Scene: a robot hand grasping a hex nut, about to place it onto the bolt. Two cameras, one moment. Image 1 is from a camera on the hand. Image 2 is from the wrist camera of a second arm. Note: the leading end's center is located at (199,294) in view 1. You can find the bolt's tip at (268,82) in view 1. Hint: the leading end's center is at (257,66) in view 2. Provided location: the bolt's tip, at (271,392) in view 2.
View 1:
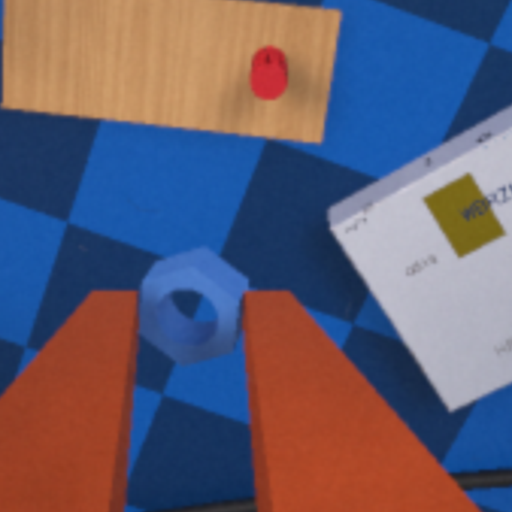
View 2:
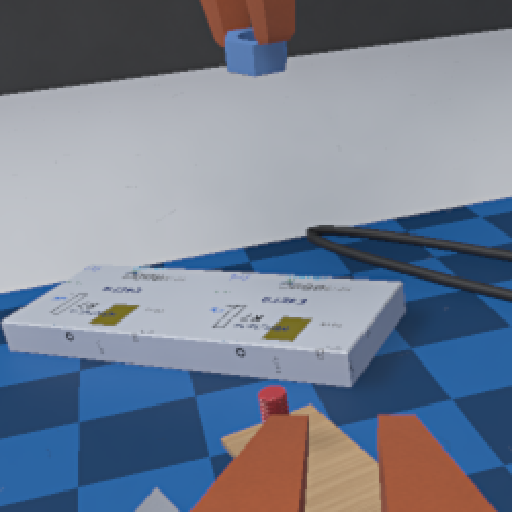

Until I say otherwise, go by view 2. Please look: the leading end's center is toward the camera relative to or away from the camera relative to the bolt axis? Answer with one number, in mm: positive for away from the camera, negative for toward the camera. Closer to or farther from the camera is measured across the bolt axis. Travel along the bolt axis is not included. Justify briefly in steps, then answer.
View 2: leading end at (257,66), bolt at (271,392)
View 1: leading end at (199,294), bolt at (268,82)
Let g be the gap along the axis, d the offset away from view 2's camera, and s the offset to the right in view 2
s ≈ 9.0 mm
In view 2 it looks 73.2 mm out along the axis: 0.87 g + 0.49 d - 0.01 s = 73.2
In view 1 it looks -8.1 mm across the axis (right is positive): 0.89 d - 0.45 s = -8.1
Solving: g = 86.8 mm, d = -4.6 mm
Final answer: -4.6
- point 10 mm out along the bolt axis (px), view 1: (268,96)
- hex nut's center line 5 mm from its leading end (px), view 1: (190,311)
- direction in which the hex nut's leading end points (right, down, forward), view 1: [0.25, -0.38, 0.89]
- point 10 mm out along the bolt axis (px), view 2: (266,361)
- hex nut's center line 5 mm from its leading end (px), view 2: (256,43)
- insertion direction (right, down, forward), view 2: [0.10, 0.87, 0.48]
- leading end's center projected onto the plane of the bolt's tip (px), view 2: (305,395)
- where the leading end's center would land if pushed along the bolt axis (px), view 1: (229,109)
